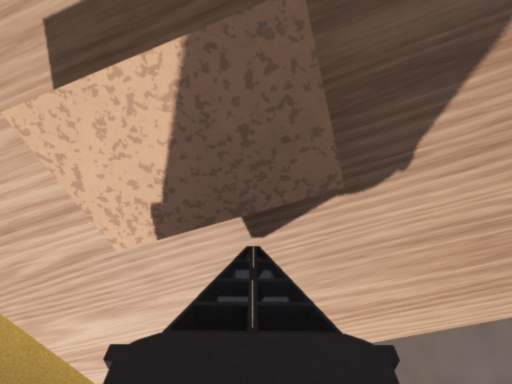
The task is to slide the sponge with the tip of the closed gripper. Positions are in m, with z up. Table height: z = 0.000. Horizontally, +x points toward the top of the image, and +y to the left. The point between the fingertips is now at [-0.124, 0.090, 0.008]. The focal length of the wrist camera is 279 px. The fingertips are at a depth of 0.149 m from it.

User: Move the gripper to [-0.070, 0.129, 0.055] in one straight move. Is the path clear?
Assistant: Yes

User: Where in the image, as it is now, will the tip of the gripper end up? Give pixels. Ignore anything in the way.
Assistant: [113, 229]

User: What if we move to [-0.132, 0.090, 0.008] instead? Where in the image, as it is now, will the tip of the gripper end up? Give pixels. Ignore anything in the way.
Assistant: [253, 262]

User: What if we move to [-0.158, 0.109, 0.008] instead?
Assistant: [220, 292]
